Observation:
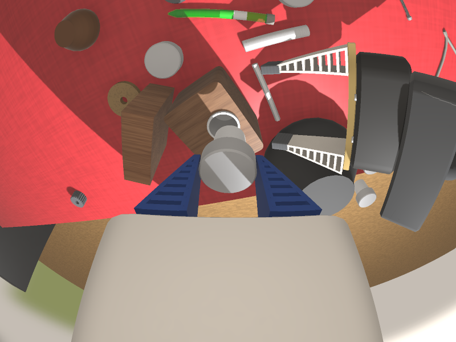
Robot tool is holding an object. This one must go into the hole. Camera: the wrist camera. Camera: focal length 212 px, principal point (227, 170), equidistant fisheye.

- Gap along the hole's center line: 30.9 mm
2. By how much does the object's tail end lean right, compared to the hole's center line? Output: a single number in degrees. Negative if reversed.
-2
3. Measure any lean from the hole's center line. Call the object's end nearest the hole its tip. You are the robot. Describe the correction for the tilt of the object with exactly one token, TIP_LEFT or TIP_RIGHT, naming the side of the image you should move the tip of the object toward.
TIP_LEFT
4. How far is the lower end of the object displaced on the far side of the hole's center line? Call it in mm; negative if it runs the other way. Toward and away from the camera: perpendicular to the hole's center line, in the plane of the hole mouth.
-8.1
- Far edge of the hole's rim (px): (223, 139)
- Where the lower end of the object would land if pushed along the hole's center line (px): (230, 118)
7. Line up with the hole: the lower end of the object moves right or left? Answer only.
Left
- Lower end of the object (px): (230, 138)
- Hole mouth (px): (223, 127)
